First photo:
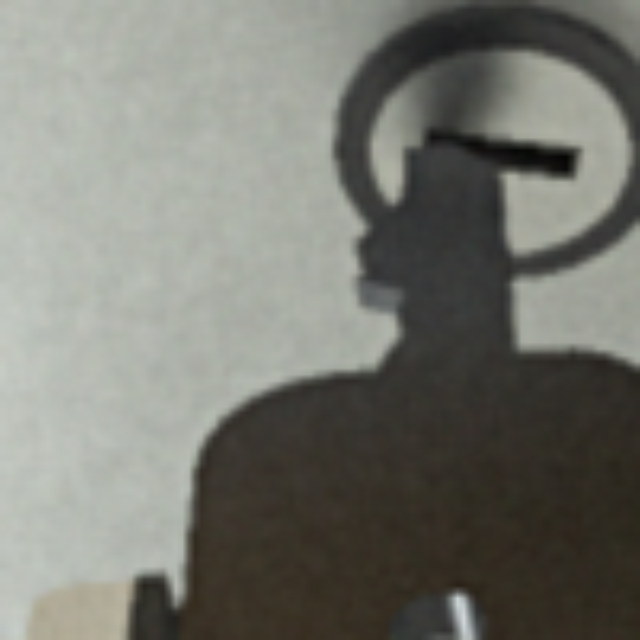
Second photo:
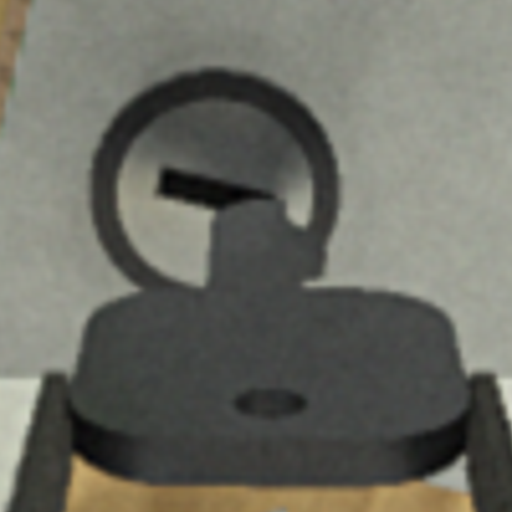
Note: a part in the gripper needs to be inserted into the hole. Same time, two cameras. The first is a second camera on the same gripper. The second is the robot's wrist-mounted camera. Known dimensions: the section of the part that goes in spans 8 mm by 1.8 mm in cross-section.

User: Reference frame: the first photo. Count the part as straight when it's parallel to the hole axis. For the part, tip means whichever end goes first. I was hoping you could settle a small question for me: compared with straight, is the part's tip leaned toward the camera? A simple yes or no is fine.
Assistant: No
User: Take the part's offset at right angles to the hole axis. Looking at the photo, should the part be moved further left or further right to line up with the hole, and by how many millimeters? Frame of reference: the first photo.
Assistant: Further right, 4 mm
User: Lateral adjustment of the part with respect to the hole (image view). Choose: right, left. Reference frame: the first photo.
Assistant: Right
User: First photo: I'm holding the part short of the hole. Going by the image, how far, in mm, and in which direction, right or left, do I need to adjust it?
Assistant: 4 mm, right
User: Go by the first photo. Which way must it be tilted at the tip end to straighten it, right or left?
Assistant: right
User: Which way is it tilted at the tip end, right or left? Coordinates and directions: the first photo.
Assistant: left
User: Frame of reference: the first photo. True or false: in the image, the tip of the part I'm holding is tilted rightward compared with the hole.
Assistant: False
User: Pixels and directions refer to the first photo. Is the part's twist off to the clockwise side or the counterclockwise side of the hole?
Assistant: counterclockwise
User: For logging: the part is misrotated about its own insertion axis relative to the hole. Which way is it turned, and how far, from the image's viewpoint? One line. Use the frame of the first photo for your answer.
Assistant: counterclockwise 16 degrees
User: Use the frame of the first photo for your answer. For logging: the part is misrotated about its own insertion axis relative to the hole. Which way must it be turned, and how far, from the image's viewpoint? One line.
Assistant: clockwise 16 degrees
